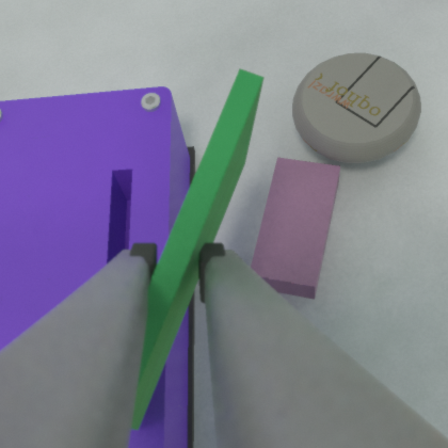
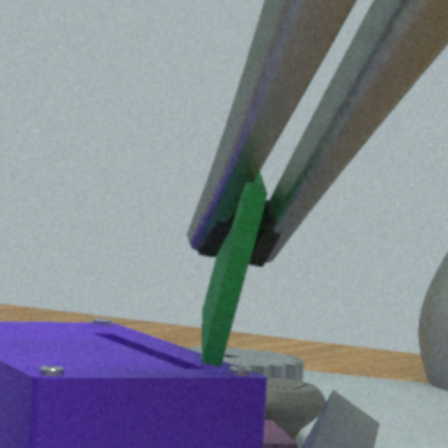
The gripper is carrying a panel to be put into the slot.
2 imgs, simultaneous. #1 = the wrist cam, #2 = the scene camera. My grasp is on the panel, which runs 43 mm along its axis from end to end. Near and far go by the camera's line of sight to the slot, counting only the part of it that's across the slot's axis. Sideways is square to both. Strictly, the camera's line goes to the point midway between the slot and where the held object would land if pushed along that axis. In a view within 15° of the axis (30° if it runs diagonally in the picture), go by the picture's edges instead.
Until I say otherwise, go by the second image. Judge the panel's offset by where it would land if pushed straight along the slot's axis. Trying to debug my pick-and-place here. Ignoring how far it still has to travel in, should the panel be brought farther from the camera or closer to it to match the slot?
Closer

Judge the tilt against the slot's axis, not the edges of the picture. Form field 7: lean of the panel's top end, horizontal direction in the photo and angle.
Right, 11°

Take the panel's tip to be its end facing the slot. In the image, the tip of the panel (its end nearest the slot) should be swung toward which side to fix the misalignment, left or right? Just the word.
right

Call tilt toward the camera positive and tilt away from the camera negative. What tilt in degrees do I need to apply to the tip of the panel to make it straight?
+5°

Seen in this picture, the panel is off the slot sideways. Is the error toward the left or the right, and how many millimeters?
Toward the right, 16.4 mm
